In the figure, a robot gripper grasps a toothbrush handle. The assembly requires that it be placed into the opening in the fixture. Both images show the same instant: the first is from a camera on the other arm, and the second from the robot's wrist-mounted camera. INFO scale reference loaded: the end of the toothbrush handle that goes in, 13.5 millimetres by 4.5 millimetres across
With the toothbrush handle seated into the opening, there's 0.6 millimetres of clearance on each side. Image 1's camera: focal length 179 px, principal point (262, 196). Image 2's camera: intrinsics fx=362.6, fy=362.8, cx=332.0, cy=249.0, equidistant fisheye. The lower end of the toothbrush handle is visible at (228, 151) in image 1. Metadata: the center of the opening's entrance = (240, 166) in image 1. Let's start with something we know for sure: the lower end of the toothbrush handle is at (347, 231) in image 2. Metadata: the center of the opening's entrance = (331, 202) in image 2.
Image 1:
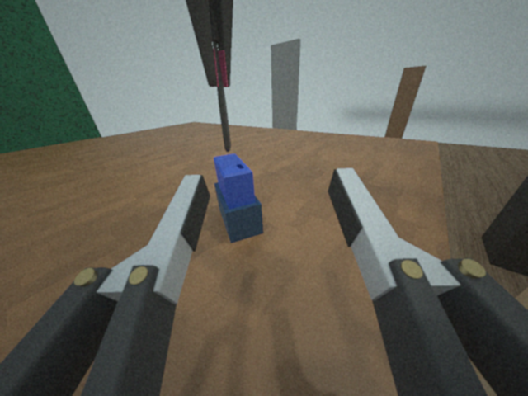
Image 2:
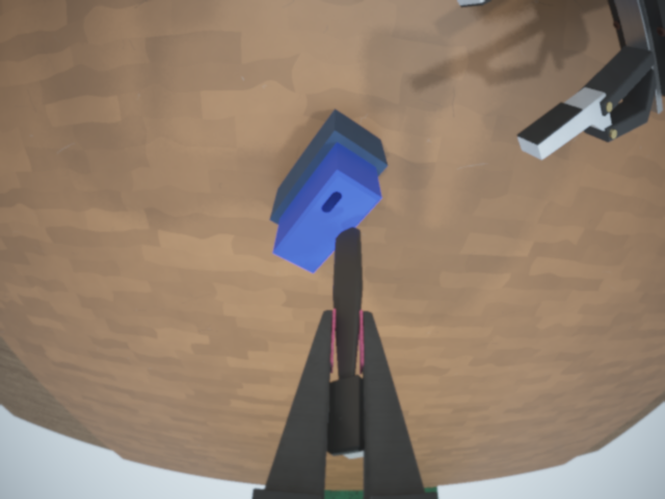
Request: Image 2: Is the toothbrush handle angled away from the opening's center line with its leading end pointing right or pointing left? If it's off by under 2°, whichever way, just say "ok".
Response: ok
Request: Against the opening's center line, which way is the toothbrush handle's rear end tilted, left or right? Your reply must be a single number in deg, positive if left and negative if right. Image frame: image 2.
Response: 1
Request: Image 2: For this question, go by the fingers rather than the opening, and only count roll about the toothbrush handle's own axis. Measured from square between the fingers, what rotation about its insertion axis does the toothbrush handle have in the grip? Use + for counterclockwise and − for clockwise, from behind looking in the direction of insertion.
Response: 32°
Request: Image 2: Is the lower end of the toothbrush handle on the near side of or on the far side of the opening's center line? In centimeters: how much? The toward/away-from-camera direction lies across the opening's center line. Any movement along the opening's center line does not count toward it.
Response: 0.55 cm to the far side
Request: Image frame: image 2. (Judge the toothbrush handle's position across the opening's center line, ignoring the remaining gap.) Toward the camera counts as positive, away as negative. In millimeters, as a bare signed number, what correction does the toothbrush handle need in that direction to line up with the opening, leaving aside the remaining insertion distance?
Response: 5.5
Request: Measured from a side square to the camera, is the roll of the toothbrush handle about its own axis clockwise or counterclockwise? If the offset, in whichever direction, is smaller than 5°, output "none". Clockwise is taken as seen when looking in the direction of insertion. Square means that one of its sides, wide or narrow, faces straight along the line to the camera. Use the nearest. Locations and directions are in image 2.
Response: Counterclockwise
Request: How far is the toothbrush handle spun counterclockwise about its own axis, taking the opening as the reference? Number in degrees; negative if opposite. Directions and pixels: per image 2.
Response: -25
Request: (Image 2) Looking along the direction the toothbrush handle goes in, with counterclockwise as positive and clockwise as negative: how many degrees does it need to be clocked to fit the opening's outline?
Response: 25°
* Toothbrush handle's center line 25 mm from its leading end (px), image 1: (224, 123)
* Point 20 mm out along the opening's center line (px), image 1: (237, 146)
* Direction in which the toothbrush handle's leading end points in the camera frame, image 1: [0.03, 0.87, 0.49]
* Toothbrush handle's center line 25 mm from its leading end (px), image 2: (347, 265)
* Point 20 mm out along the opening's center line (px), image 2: (331, 225)
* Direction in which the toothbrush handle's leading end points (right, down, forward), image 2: [0.03, -0.64, 0.77]
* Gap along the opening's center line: 1.74 cm
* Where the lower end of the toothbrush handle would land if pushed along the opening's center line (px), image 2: (347, 211)
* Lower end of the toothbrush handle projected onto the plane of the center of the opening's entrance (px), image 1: (230, 168)
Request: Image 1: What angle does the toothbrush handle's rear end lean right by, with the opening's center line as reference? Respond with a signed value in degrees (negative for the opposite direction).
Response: 1
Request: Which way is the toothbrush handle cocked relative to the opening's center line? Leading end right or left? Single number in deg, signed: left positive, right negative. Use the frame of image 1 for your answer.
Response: 1
